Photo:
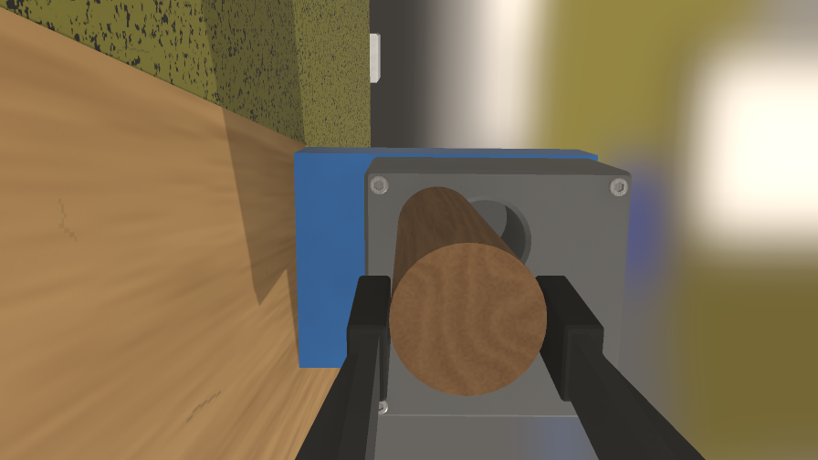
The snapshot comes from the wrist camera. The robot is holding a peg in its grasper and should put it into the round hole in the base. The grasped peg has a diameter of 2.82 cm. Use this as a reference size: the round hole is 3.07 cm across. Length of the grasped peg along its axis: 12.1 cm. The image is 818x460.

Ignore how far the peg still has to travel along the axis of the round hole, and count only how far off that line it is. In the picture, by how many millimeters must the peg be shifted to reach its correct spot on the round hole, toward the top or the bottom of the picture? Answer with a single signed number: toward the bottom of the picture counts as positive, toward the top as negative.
+6.7 mm

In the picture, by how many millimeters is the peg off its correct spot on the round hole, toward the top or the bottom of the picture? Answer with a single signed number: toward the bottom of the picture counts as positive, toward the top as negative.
-6.7 mm

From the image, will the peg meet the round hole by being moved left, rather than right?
No

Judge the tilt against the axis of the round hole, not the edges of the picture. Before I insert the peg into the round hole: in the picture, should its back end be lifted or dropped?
Dropped
